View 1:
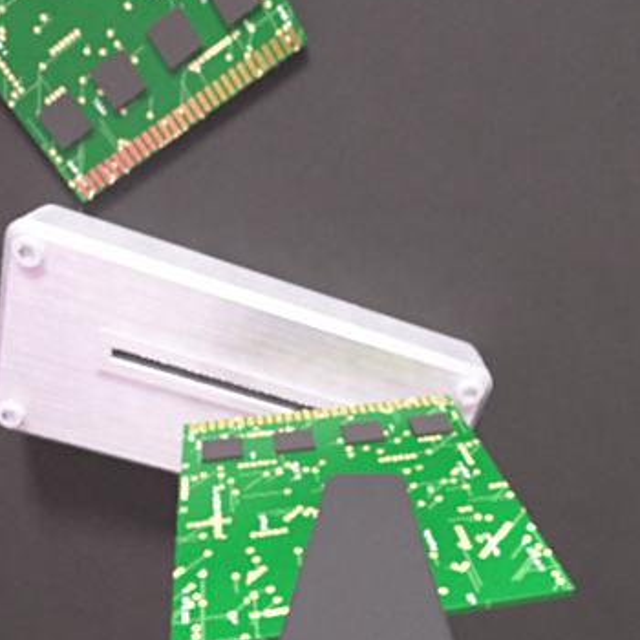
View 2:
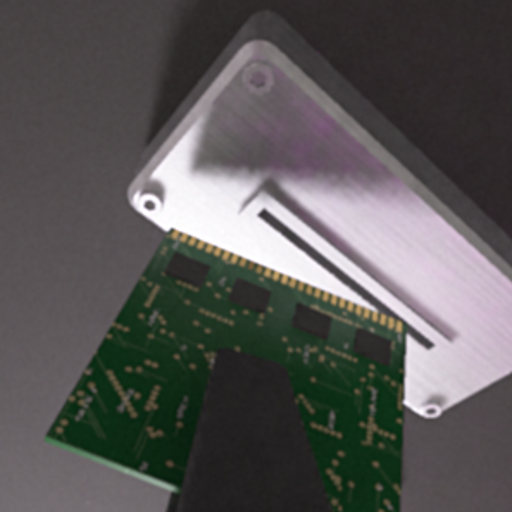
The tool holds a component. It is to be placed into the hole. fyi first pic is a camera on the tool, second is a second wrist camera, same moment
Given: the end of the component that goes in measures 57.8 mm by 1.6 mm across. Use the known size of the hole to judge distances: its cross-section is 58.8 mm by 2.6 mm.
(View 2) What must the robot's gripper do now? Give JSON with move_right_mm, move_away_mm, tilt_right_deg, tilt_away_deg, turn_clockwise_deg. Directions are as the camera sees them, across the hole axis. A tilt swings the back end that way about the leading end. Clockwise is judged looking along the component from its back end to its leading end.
{"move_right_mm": 14.7, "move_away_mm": 8.1, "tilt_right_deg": 6, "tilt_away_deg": 5, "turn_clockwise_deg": 21}
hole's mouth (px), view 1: (244, 392)
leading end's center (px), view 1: (319, 412)
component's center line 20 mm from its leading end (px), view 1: (333, 458)
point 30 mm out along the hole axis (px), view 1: (230, 455)
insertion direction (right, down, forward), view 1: [-0.06, -0.52, 0.85]
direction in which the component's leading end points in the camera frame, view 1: [-0.19, -0.55, 0.82]
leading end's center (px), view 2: (289, 278)
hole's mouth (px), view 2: (352, 284)
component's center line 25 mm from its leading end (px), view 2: (270, 345)
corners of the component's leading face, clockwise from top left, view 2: (174, 227), (404, 322), (400, 327), (172, 232)
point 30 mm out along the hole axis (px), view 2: (355, 374)
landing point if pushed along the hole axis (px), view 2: (291, 256)
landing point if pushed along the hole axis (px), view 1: (319, 396)
